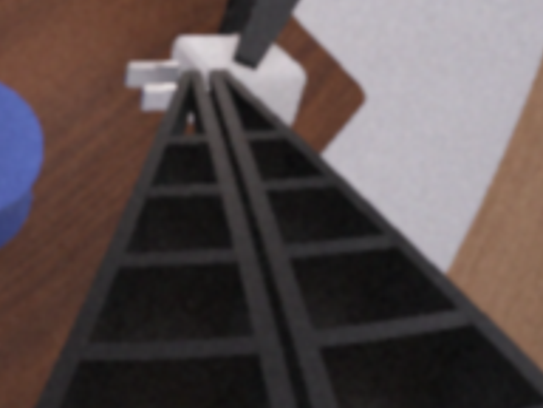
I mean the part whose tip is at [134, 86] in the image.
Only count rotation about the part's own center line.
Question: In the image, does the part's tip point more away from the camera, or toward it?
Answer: Toward
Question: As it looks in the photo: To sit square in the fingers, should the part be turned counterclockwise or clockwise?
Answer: Clockwise
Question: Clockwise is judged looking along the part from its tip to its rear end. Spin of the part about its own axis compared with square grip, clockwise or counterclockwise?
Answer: Counterclockwise
